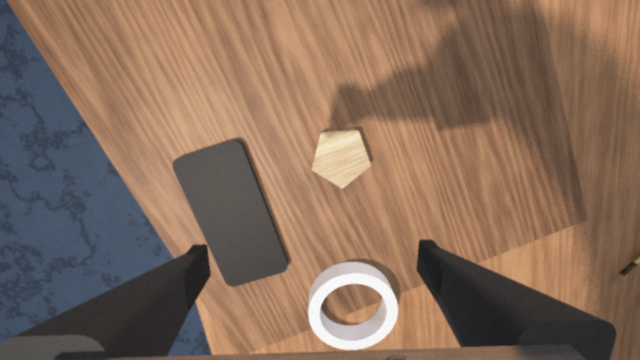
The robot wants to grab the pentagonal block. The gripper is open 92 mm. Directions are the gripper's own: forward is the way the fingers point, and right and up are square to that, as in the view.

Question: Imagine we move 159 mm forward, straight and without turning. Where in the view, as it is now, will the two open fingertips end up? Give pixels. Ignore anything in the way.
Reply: [265, 174] and [359, 173]

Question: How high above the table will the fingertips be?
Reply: 22 mm

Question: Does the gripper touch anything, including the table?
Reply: No.
